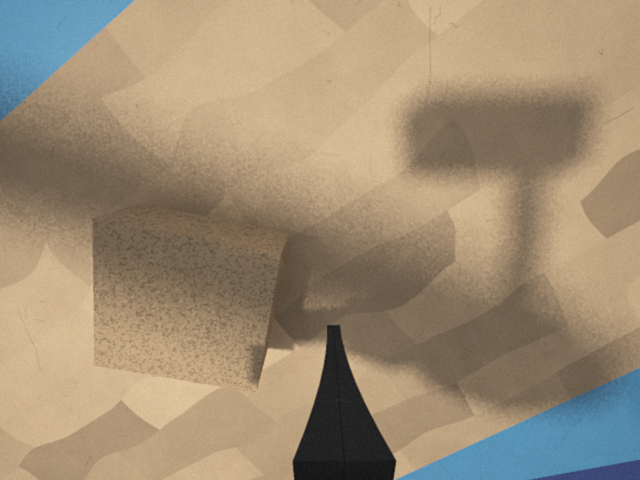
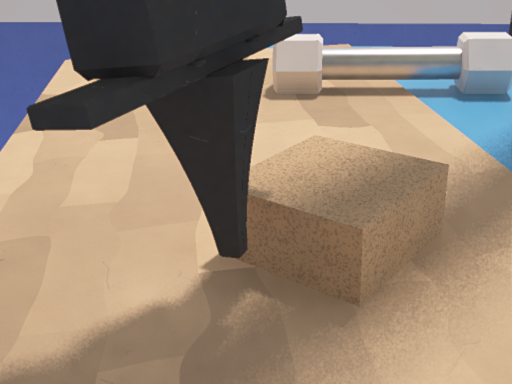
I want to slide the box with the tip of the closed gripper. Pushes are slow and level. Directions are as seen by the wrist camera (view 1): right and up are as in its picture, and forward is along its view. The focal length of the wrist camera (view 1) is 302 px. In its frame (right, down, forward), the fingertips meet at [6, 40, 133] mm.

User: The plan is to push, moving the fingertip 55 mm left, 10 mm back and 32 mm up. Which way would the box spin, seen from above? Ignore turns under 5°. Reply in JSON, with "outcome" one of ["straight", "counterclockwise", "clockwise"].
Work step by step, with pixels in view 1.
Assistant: The push goes from [333, 330] to [200, 259].
In view 1, it goes mostly left.
The center of mass is at [196, 295]. Projected to the push's height, it's at [189, 304].
The push's line passes above the center of mass.
Pushing left, above the center of mass, turns it counterclockwise.
Answer: {"outcome": "counterclockwise"}
